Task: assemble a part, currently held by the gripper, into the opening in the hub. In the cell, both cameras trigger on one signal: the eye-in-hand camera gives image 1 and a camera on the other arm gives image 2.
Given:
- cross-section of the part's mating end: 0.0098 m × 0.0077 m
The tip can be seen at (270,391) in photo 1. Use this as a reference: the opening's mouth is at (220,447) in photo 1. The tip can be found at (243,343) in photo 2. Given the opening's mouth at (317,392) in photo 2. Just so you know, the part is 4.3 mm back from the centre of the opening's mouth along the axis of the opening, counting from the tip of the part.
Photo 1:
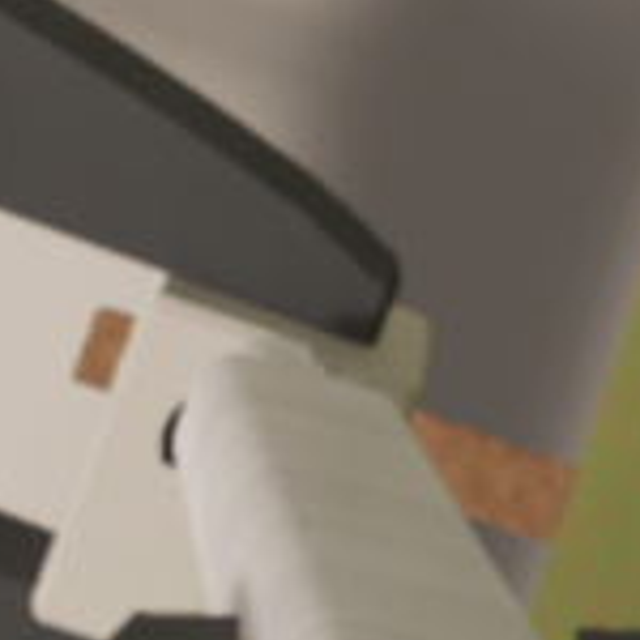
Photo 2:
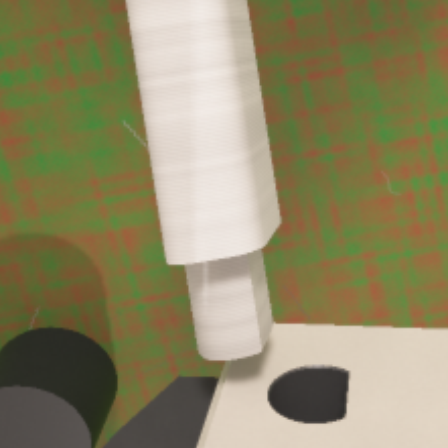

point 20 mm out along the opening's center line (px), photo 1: (179,563)
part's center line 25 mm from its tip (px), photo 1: (312,490)
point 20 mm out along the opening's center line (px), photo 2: (324,223)
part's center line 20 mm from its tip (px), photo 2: (216,167)
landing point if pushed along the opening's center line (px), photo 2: (242,378)
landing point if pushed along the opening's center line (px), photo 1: (276,370)
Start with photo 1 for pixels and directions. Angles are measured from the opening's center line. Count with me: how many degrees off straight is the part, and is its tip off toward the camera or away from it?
12 degrees, away from the camera.
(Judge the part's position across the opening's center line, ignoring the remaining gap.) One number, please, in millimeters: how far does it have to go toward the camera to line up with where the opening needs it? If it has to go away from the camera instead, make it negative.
-8.5 mm
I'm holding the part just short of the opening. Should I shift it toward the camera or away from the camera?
I should shift it away from the camera.
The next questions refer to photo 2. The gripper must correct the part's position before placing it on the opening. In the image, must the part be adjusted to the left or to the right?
To the right
